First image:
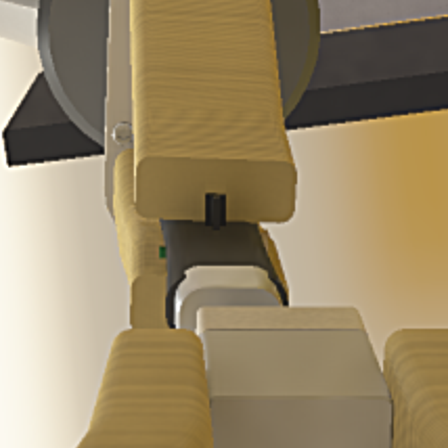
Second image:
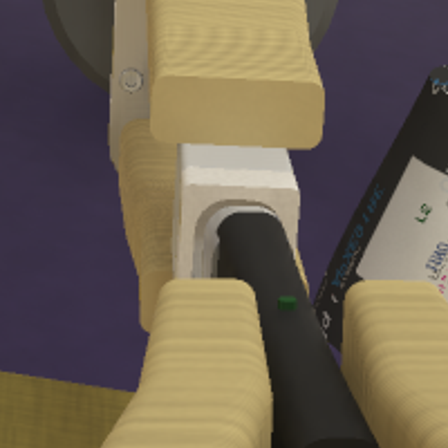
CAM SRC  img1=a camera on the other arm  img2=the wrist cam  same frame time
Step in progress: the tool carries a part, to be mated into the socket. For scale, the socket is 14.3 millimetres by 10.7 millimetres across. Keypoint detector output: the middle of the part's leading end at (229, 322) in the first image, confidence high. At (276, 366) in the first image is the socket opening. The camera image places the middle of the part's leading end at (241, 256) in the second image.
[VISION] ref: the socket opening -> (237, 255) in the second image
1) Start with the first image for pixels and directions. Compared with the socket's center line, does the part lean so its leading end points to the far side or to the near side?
Near side
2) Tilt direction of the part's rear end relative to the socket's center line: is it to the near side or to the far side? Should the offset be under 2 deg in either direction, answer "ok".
Far side
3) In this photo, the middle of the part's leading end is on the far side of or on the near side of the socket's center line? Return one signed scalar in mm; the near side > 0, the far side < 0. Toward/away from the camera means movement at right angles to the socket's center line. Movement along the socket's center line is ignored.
1.4
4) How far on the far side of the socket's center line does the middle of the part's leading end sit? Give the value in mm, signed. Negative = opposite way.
-1.4
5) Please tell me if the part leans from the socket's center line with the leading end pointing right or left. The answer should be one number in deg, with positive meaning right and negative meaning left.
1
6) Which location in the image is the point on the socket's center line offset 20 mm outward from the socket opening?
(262, 302)
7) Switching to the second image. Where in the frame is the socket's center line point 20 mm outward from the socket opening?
(248, 320)
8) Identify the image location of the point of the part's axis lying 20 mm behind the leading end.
(266, 325)
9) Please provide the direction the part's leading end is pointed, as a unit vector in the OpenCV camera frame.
[-0.07, -0.28, 0.96]
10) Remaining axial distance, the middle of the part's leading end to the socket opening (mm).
11.9 mm
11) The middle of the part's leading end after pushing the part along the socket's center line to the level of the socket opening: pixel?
(235, 221)
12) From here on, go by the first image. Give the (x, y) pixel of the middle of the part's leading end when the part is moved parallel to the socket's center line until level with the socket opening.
(236, 362)
